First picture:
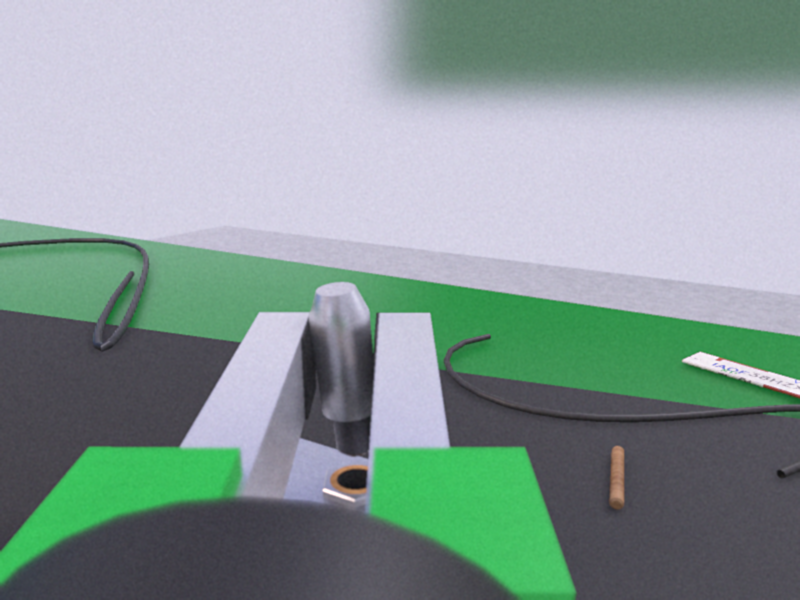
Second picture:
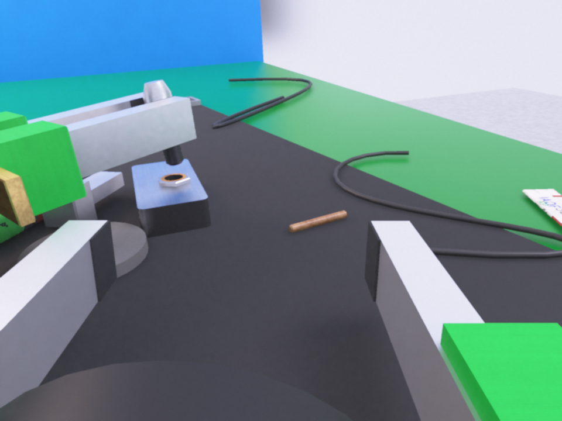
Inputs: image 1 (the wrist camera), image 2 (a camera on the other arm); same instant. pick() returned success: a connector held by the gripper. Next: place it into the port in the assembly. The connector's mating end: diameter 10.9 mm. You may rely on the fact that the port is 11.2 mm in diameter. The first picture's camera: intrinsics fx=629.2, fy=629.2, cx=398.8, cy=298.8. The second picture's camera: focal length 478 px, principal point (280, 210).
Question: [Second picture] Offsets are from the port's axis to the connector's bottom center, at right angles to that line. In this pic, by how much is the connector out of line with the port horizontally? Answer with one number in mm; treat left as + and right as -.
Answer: -2.3 mm

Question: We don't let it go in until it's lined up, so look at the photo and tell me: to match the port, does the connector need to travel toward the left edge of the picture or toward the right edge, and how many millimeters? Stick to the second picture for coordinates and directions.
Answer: Toward the left edge, 2.3 mm

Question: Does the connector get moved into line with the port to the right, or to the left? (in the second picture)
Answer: left

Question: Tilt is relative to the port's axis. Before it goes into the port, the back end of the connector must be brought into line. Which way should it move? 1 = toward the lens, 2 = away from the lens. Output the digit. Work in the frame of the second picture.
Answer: 1

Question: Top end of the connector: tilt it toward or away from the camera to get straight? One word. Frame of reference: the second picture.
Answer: toward

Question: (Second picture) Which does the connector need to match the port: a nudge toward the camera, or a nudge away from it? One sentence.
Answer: It needs a nudge toward the camera.

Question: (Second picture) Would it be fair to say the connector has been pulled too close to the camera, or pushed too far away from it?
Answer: pushed

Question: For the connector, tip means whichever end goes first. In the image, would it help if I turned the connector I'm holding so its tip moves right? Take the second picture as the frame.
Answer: No

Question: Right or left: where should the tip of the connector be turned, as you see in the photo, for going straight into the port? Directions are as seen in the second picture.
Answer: left
